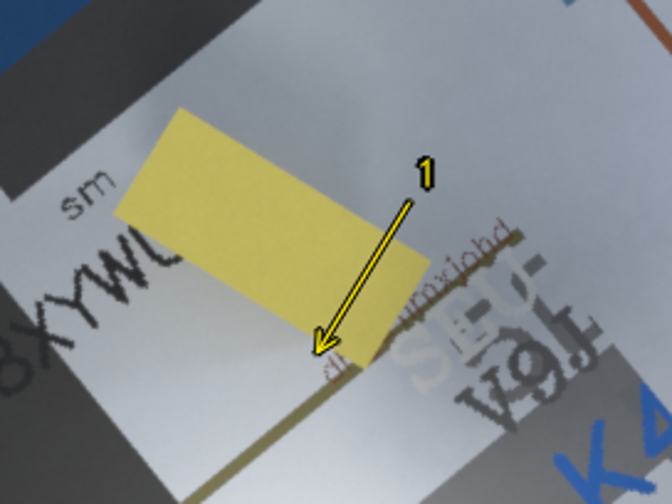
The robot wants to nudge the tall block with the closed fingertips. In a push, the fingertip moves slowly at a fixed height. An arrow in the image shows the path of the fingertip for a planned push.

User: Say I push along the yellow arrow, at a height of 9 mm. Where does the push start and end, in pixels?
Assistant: From (409, 202) to (317, 352)

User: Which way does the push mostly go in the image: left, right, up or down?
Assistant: down

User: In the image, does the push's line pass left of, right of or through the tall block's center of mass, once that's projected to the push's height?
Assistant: Right of it

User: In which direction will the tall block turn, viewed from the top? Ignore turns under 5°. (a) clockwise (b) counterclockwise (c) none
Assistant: a
